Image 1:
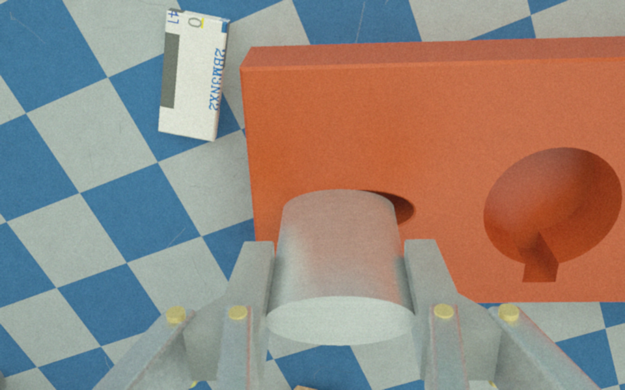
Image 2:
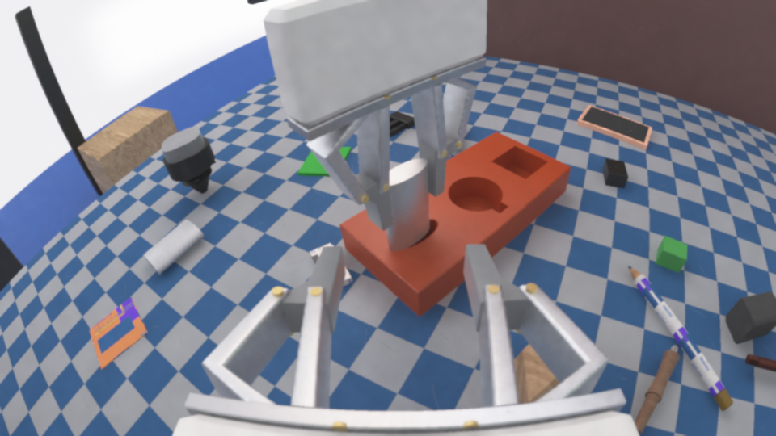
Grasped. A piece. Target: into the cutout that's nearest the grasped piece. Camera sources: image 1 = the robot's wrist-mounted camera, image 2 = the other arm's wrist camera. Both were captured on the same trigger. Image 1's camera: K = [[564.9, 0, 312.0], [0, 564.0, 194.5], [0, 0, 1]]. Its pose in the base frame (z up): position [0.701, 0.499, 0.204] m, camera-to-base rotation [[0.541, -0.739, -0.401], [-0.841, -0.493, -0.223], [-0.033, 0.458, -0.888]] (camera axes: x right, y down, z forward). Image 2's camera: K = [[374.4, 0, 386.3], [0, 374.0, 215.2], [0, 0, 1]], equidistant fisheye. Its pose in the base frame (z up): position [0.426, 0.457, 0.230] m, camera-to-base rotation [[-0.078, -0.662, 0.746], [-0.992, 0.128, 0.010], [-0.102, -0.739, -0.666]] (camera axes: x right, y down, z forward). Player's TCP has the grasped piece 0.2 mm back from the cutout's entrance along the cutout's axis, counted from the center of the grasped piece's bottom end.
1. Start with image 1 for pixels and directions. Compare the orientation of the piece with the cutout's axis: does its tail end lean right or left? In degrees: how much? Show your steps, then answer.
Leading end at (338, 209)
50 mm back along its center line: (339, 297)
If it were straight, that would be at (339, 297)
The difference has a component of 0.0 px right
At about 3.67 px/mm, that's 0.0 / 3.67 = 0.0 mm
Its tail end leans asin(0.0 / 50) = 0° that way
Answer: 0°
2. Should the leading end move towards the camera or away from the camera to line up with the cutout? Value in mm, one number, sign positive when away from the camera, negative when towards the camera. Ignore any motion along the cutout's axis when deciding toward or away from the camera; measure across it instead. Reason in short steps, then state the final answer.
Image 1: leading end at (338, 209), cutout at (358, 212)
Image 2: leading end at (409, 236), cutout at (417, 233)
Let g be the gap along the axis, d the offset away from image 1's camera, and s the offset to the right in image 1
s ≈ -6.9 mm
In image 1 it looks -1.5 mm out along the axis: 0.49 g + 0.87 d + 0.03 s = -1.5
In image 2 it looks -2.3 mm out along the axis: 0.71 g - 0.52 d + 0.47 s = -2.3
Solving: g = 0.2 mm, d = -1.6 mm
Answer: 1.6
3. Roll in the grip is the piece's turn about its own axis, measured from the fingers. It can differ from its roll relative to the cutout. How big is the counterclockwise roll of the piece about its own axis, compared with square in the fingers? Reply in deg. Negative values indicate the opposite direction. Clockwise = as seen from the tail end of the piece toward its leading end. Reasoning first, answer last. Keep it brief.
Across its leading end, its midline runs from (284, 210) to (392, 208)
Square in the fingers, that would run from (284, 210) to (392, 208)
So it's rolled about 0°
Answer: 0
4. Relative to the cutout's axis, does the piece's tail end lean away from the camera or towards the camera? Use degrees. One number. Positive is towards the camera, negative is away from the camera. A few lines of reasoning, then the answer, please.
If it were straight, the piece would be seen about 29° from end-on
It's seen about 29° from end-on
Its tail end leans 29 - 29 = 0°
Answer: 0
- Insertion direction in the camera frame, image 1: [0.03, -0.46, 0.89]
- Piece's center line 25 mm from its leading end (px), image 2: (407, 211)
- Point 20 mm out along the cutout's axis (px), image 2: (416, 213)
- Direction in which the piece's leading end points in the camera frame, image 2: [0.10, 0.74, 0.67]
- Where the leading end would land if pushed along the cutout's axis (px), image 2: (409, 236)
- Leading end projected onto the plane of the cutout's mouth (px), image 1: (338, 209)
